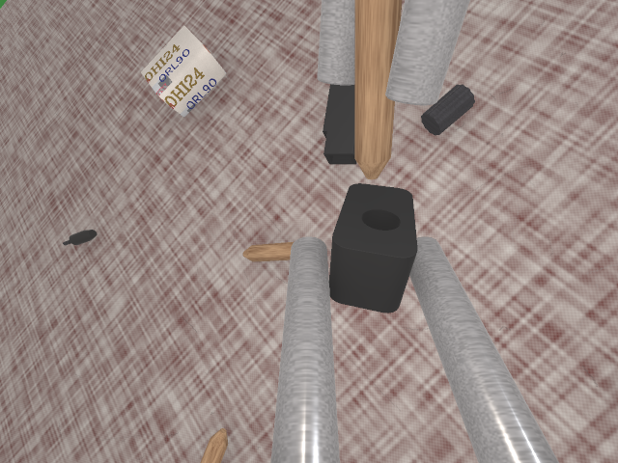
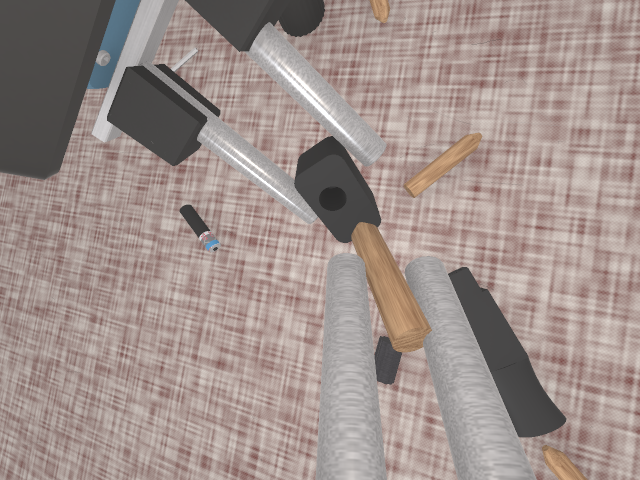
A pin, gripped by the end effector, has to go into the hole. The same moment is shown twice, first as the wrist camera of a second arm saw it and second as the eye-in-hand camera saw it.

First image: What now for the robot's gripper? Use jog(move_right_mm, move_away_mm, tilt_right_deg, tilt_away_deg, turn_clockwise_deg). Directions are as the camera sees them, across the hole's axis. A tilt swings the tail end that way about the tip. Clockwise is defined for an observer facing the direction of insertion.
jog(5.1, -13.8, 7, -4, 0)
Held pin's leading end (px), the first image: (371, 177)
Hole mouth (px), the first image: (380, 219)
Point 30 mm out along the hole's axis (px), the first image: (402, 114)
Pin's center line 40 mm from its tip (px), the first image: (377, 28)
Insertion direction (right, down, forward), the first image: [-0.02, 0.81, 0.59]
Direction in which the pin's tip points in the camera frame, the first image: [0.08, 0.86, 0.50]
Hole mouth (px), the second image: (332, 199)
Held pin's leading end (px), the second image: (360, 225)
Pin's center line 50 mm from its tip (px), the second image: (406, 325)
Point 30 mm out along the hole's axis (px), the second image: (336, 243)
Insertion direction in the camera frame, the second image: [-0.01, -0.62, 0.78]
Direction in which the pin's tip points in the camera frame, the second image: [-0.15, -0.61, 0.78]
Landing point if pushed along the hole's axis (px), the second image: (358, 216)
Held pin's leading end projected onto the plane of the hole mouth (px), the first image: (368, 196)
